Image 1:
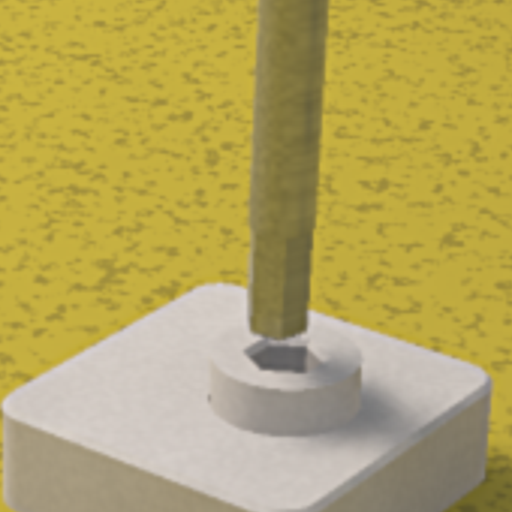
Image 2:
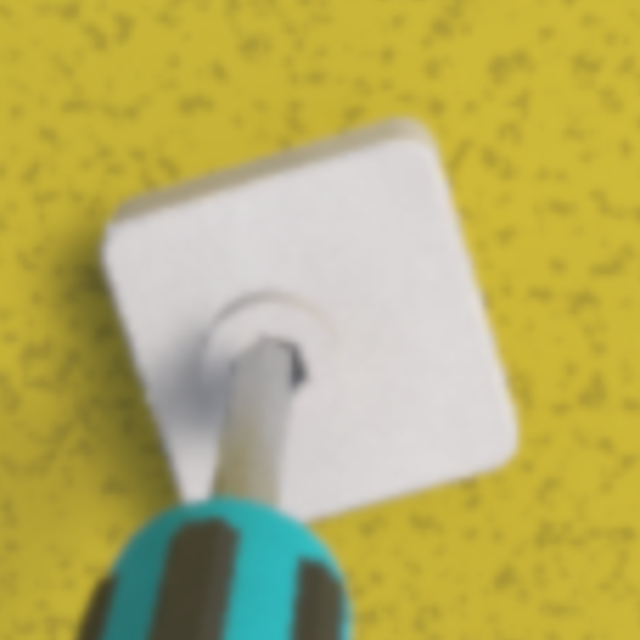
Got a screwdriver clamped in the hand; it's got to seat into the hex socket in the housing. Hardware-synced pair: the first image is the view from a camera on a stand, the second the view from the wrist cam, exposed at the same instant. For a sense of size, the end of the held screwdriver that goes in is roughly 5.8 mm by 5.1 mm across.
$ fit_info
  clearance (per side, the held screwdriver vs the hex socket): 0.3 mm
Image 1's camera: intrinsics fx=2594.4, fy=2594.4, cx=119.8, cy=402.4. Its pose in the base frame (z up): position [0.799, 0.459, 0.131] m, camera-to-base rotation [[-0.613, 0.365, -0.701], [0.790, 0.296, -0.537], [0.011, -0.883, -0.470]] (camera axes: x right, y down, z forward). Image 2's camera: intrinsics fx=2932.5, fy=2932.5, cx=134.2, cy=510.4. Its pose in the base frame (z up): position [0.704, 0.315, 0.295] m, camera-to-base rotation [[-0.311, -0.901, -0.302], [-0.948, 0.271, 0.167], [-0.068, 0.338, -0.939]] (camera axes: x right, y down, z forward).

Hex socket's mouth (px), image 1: (286, 354)
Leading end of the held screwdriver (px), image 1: (276, 327)
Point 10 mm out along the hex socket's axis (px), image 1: (290, 251)
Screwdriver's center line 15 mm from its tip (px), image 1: (284, 171)
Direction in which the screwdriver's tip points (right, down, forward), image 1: [-0.02, 0.87, 0.49]
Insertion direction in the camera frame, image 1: [-0.01, 0.88, 0.47]
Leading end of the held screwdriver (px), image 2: (265, 366)
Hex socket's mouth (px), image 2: (270, 371)
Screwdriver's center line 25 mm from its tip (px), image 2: (252, 449)
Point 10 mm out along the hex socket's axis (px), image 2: (268, 403)
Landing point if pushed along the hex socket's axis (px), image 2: (266, 356)
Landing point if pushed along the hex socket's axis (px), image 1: (275, 360)

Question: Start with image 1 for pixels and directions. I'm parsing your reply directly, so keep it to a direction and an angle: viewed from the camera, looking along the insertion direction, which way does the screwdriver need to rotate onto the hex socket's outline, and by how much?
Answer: counterclockwise 18.3°

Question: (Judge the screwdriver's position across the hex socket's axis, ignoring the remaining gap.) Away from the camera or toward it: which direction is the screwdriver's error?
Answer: Toward the camera.

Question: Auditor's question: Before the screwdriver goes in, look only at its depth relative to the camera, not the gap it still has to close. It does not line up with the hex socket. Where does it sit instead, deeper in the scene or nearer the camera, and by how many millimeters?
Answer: Nearer the camera, 1.3 mm
